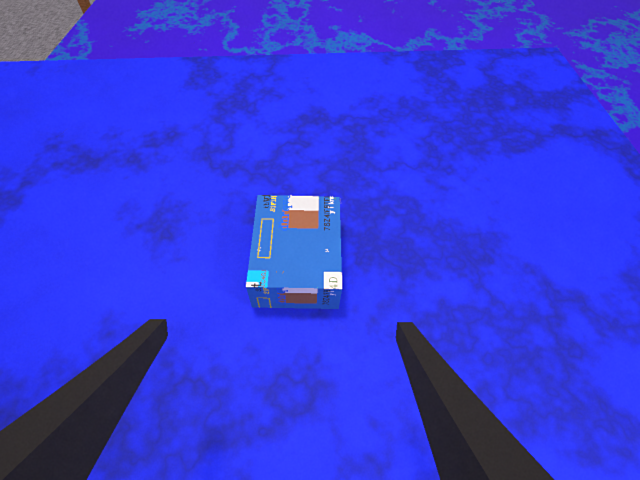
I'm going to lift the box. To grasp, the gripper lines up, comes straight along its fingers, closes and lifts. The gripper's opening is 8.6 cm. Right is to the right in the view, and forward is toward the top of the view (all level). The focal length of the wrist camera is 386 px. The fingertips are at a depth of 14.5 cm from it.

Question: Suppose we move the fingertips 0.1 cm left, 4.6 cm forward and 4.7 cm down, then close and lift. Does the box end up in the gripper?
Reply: No
